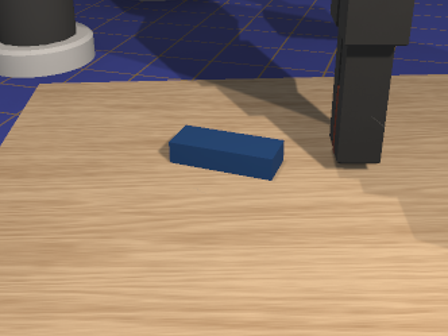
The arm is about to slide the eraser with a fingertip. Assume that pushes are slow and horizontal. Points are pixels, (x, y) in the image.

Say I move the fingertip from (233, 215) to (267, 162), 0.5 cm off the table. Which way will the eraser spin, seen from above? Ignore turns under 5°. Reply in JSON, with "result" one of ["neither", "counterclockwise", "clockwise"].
{"result": "counterclockwise"}
